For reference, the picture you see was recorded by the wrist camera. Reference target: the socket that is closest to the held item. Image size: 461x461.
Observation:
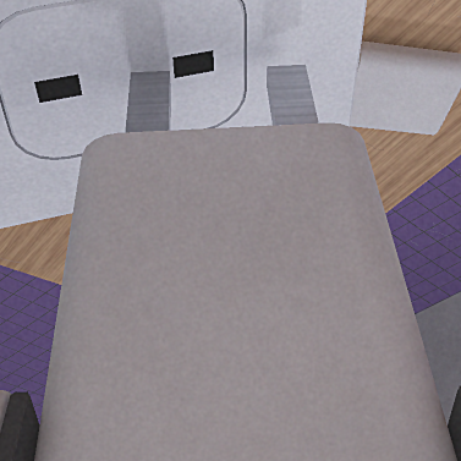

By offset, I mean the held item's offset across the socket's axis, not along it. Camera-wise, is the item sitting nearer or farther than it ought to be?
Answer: farther
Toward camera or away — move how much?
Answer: 3.1 mm toward the camera.
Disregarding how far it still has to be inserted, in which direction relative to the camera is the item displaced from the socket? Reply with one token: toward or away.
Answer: away
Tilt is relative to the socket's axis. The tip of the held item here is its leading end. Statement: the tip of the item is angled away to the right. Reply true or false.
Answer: true
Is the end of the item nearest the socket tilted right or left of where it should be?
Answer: right
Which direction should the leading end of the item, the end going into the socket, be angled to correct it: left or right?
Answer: left
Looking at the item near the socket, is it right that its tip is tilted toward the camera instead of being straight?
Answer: No
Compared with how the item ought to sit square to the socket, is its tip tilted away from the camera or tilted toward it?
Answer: Away from the camera
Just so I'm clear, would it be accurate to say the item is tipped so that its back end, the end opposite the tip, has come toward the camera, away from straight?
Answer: Yes
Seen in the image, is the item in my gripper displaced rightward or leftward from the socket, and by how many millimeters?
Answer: Rightward, 14.2 mm
